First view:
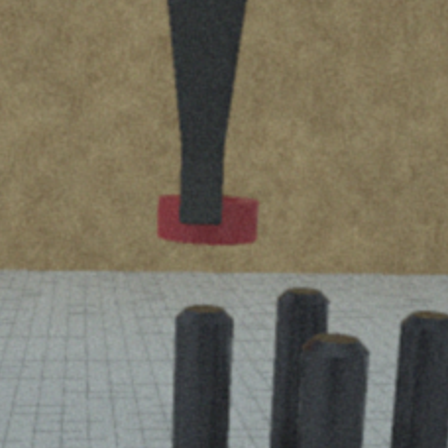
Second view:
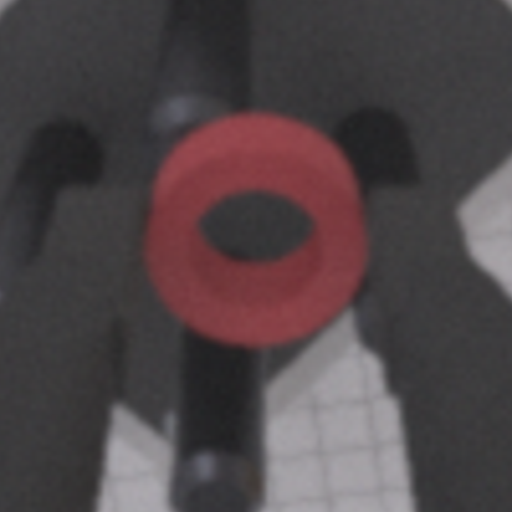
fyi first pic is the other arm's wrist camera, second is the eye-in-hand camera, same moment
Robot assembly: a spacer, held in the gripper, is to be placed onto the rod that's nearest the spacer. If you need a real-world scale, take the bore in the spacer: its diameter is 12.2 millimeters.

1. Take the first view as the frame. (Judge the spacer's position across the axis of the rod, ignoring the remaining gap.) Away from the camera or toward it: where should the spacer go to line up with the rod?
Toward it

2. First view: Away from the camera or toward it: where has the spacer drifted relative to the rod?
Away from it

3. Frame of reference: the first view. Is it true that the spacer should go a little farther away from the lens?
No
